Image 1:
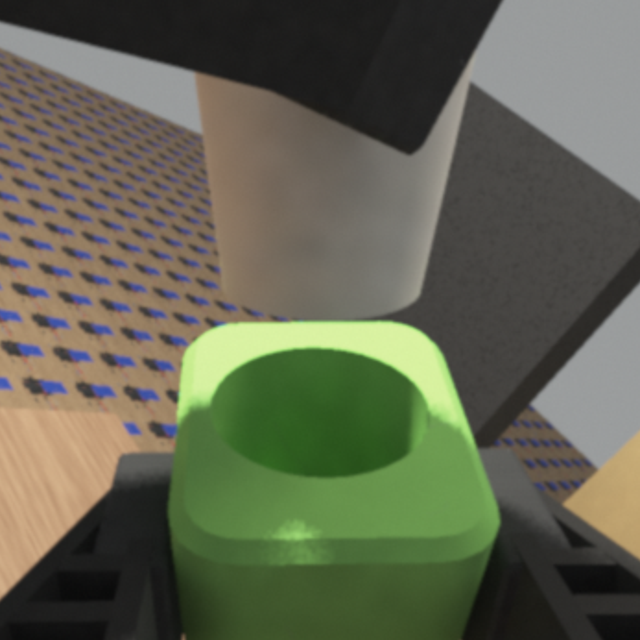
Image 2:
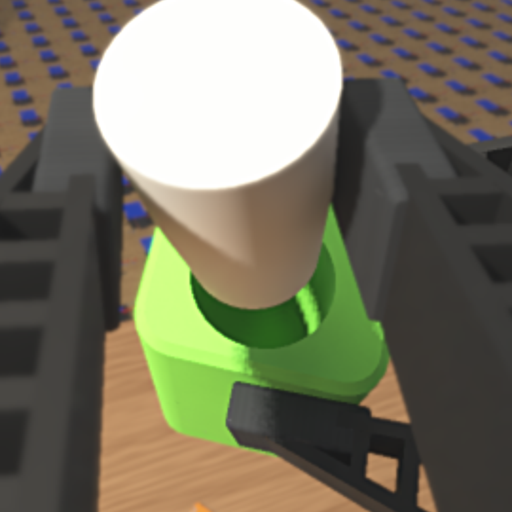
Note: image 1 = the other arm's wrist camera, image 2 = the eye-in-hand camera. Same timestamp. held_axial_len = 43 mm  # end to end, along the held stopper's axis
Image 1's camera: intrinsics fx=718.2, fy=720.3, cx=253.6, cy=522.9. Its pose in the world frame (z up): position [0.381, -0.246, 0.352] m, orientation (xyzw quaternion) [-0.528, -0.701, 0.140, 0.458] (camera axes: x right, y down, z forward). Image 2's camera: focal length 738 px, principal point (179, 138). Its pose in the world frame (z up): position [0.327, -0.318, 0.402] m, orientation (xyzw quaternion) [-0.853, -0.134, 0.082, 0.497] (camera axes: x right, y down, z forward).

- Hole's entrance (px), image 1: (319, 405)
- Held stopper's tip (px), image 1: (320, 284)
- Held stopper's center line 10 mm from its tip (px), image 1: (325, 175)
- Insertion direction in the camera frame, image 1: [0.00, 0.71, 0.71]
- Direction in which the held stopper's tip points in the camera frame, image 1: [0.01, 0.80, 0.60]
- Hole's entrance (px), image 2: (262, 275)
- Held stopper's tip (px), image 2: (253, 245)
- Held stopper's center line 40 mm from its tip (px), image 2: (218, 96)
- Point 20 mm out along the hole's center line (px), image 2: (270, 228)
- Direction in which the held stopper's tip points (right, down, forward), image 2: [0.18, 0.52, 0.83]
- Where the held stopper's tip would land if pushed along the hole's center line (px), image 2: (249, 275)
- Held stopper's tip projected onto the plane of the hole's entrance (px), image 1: (313, 394)
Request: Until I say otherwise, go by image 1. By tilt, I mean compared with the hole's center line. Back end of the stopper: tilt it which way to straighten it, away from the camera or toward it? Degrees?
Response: Toward the camera, 8°
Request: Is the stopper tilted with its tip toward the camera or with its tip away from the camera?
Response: It's tilted 8° with its tip toward the camera.
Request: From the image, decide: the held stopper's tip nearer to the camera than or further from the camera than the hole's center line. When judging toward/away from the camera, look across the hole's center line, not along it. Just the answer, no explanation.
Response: Further
